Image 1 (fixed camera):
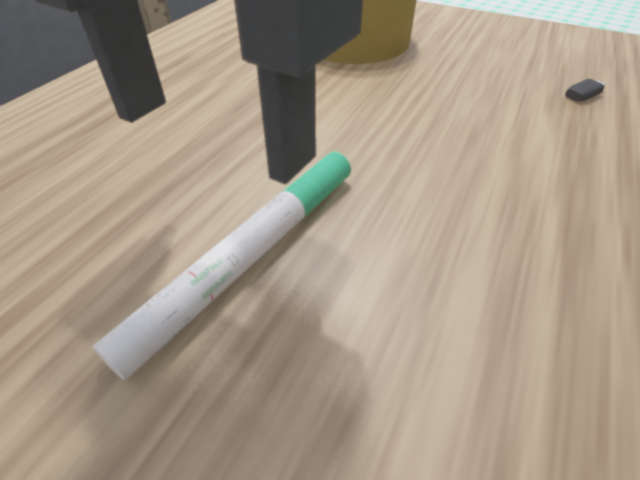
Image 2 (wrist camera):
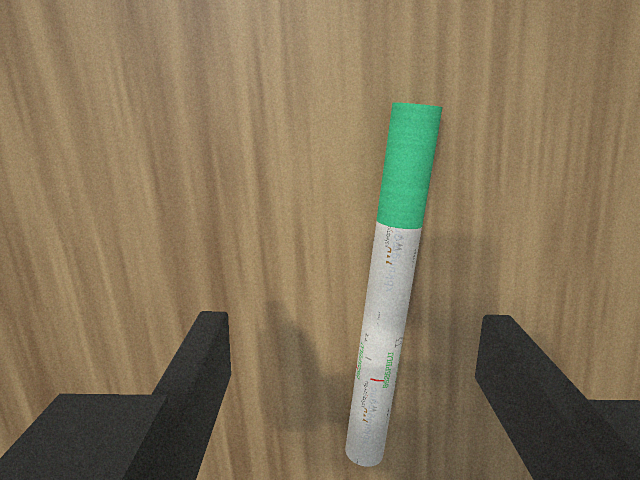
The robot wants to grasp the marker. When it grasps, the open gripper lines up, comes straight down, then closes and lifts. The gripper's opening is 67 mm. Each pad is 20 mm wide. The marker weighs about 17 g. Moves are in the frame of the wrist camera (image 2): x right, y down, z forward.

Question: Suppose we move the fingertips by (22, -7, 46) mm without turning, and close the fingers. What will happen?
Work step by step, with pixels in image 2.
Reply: Open fingertips: (313, 295) and (490, 298)
Their height above the table: 6 mm
Way in: clear.
The fingers overlap it by 10 mm from their tips.
Width at the pads: 16 mm
Once gripped, the pads press on it head-on.
Weight: about 17 g
Center of mass: (387, 299), 0 mm horizontally from the middle of where it's gripped
The pads can hold that.
Answer: It's held firmly, and lifts cleanly.
